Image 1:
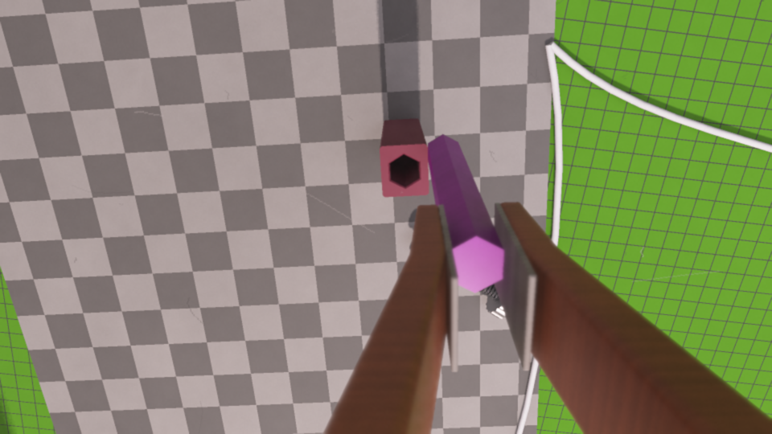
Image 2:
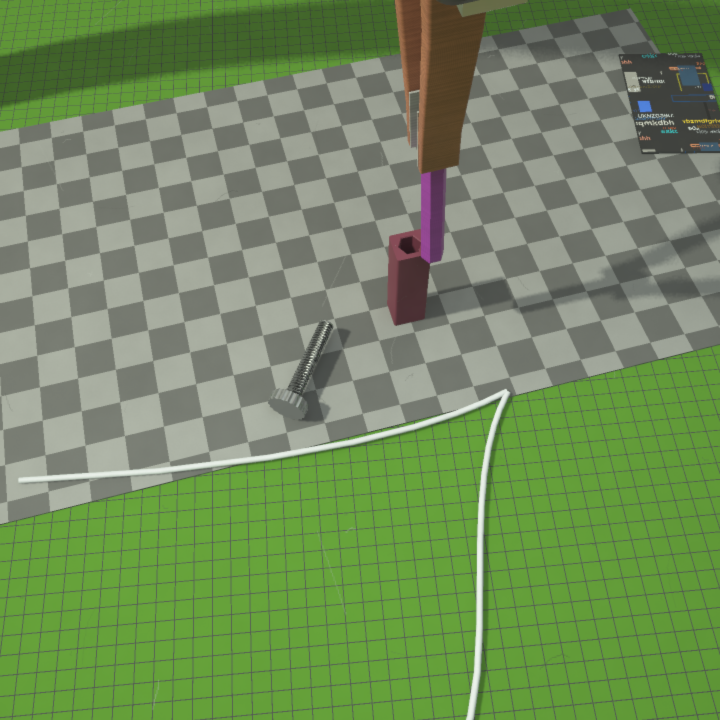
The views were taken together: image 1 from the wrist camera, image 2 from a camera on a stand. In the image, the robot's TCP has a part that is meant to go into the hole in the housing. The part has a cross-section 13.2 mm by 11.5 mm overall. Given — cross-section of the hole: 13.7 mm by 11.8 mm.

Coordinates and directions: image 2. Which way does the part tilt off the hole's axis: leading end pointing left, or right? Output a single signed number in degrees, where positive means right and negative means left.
+3

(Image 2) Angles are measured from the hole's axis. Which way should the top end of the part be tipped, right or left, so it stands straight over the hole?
It should be tipped right.

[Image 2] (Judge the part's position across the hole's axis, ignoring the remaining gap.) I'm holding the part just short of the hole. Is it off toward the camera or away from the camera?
It's off toward the camera.

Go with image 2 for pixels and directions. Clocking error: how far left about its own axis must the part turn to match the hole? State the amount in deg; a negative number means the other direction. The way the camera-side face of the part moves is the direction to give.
-1

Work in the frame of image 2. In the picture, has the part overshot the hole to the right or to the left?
It has overshot to the right.

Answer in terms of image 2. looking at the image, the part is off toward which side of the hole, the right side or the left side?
the right side

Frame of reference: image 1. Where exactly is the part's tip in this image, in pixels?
(442, 151)

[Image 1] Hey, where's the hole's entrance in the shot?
(404, 171)

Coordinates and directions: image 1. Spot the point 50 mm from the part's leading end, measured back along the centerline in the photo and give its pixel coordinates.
(455, 195)

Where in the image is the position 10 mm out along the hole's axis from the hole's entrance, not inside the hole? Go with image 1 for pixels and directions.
(405, 177)

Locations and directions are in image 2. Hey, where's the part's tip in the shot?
(432, 254)

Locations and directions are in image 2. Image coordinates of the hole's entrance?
(410, 244)

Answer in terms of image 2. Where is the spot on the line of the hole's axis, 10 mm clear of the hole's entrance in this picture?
(410, 233)

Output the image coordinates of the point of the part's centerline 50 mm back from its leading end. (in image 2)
(433, 195)

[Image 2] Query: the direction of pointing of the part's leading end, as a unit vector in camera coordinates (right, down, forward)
[0.07, 0.50, 0.87]

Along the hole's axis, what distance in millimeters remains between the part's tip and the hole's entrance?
7 mm

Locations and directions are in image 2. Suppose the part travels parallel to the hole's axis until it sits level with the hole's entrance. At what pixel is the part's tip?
(431, 261)

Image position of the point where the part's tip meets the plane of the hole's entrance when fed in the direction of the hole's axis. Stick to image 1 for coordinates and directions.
(441, 147)
